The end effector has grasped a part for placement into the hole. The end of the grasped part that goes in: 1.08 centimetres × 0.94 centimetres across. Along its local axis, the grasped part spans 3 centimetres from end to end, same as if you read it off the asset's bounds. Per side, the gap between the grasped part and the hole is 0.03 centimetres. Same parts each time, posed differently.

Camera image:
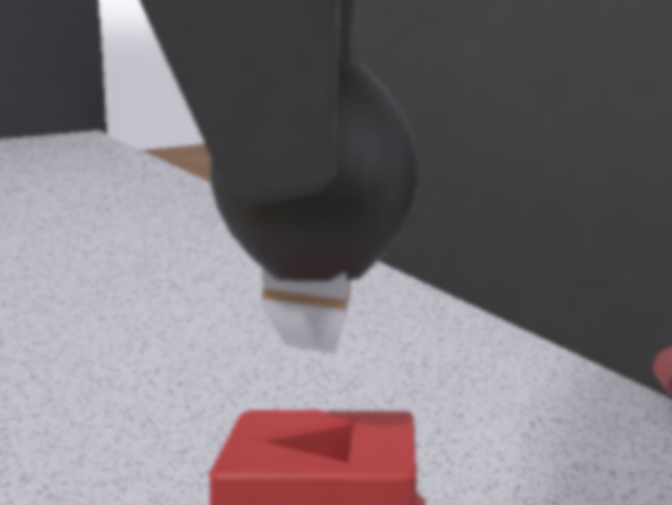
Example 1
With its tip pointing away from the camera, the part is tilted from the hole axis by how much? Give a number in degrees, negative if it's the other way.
0

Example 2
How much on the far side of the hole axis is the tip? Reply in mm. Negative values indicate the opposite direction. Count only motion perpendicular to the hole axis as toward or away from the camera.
0

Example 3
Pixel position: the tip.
(319,346)

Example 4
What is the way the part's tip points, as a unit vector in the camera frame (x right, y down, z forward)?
[0.00, 1.00, 0.06]

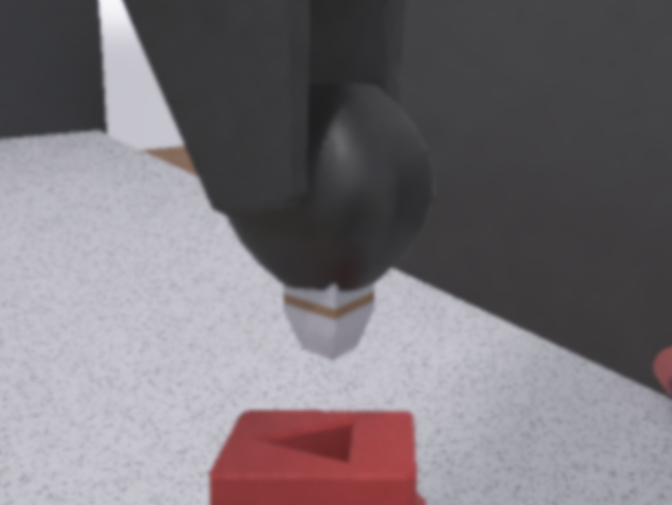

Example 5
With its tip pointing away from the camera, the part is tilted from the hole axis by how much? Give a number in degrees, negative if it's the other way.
-1

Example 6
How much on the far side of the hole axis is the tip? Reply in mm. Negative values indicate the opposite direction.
5

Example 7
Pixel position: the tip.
(331,352)

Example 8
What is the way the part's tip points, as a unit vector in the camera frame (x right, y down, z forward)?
[0.00, 1.00, 0.04]

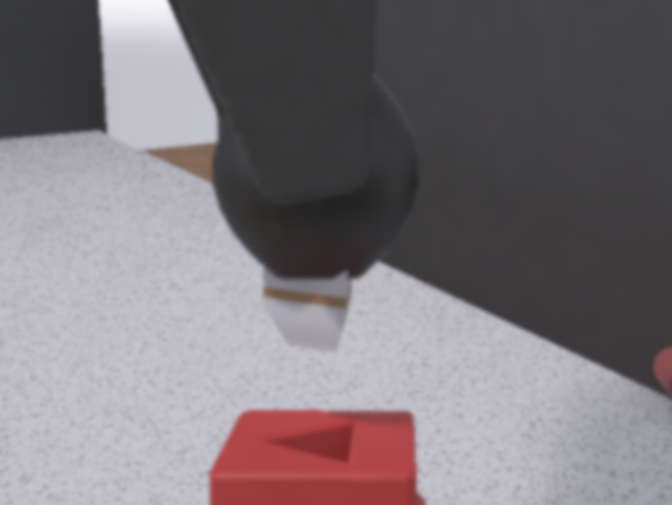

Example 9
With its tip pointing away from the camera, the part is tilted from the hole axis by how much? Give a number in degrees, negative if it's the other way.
0

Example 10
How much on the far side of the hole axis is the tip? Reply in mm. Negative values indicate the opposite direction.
0

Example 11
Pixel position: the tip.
(321,344)

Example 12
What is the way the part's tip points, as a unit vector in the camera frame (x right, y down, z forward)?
[0.00, 1.00, 0.06]

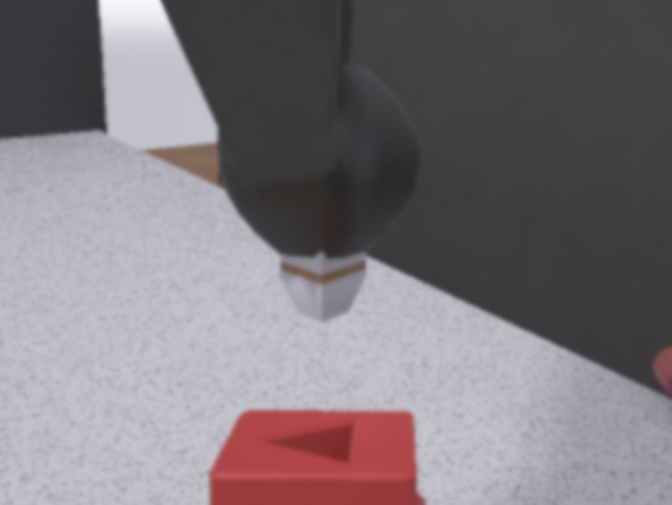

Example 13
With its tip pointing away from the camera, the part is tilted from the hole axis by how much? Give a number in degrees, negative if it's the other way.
0

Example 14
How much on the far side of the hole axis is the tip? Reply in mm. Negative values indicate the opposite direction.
12

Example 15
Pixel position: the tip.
(322,316)

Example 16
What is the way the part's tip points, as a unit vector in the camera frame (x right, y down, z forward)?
[0.00, 1.00, 0.06]

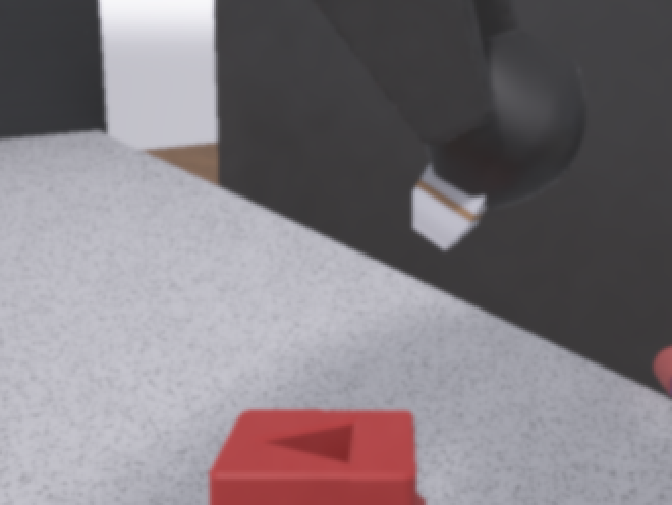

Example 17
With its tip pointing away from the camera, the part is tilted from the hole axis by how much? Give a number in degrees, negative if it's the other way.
2

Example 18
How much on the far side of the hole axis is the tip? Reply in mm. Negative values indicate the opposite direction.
26

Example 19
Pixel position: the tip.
(436,241)

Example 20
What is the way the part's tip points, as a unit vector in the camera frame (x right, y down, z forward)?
[-0.49, 0.87, 0.07]

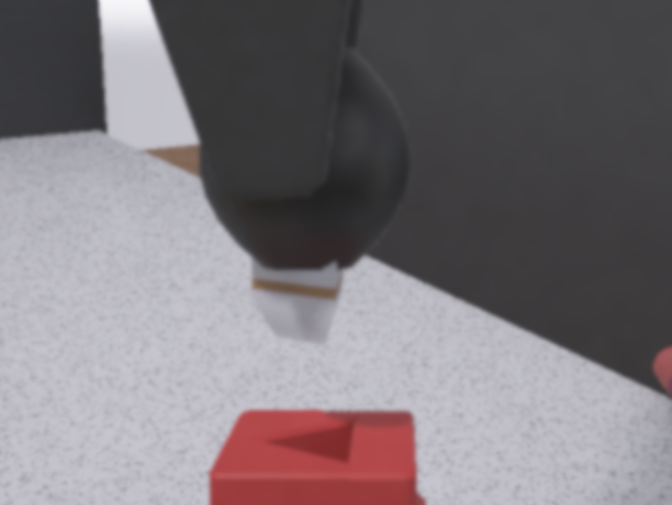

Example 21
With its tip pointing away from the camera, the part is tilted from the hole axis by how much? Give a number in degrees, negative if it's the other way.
0

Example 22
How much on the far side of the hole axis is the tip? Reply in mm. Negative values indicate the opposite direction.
-1

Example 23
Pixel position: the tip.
(310,337)

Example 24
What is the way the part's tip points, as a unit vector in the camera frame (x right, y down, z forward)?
[0.00, 1.00, 0.06]
